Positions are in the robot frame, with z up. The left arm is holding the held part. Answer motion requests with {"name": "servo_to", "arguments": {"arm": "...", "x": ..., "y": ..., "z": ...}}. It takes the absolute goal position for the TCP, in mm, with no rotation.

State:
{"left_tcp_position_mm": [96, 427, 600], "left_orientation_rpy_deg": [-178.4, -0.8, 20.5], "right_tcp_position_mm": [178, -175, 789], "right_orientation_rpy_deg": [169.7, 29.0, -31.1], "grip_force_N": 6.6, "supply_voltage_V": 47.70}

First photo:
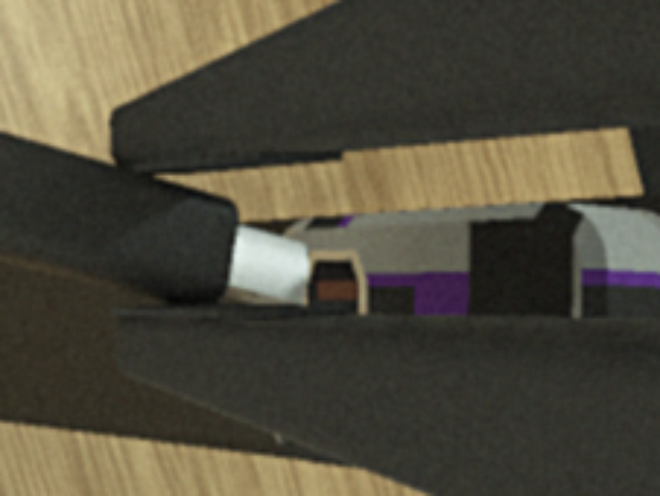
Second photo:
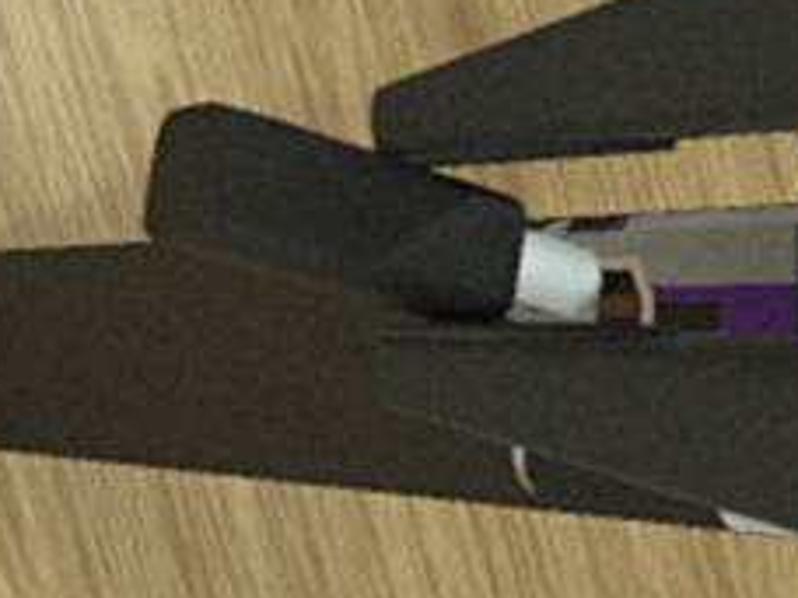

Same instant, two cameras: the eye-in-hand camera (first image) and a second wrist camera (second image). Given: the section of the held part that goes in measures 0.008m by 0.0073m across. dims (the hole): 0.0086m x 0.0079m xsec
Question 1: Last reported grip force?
6.6 N
